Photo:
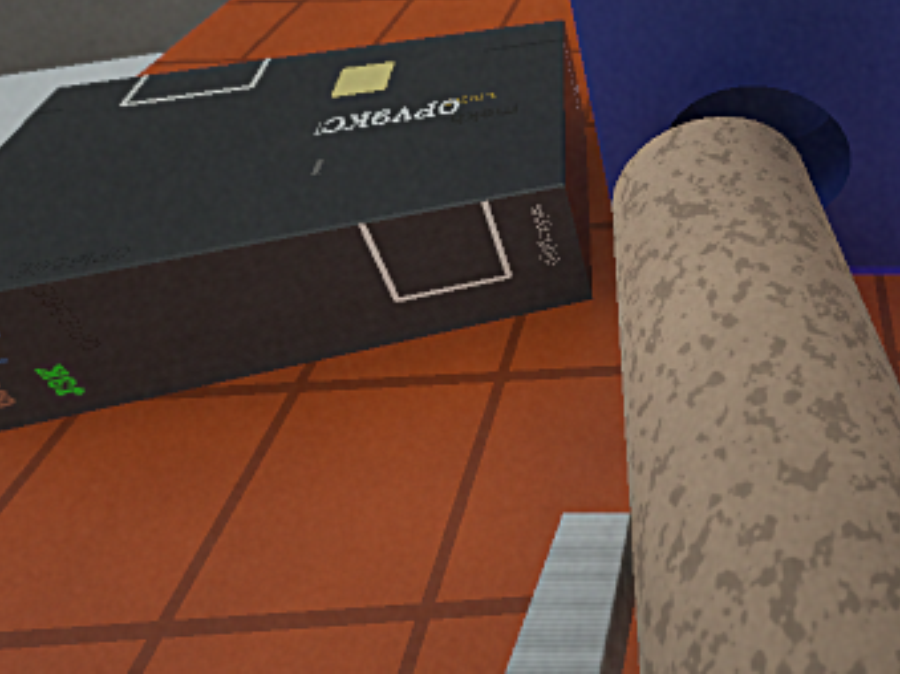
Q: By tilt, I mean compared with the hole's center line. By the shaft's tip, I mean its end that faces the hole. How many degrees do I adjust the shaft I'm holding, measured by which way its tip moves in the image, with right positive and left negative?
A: 15°

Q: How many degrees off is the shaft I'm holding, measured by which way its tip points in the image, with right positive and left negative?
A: -15°

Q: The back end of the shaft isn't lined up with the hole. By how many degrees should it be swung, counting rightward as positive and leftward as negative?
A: -15°

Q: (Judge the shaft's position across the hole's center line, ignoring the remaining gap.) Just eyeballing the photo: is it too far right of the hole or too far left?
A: It's too far left.

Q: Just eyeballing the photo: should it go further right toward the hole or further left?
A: It should go further right.

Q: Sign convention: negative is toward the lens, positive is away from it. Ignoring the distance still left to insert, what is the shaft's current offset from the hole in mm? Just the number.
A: -2.6

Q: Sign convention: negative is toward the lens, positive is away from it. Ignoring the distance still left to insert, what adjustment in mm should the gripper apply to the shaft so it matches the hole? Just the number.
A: 2.6

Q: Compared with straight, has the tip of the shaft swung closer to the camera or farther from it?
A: farther

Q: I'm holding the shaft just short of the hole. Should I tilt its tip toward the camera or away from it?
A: Toward the camera.

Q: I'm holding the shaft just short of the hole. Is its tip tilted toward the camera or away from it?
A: Away from the camera.
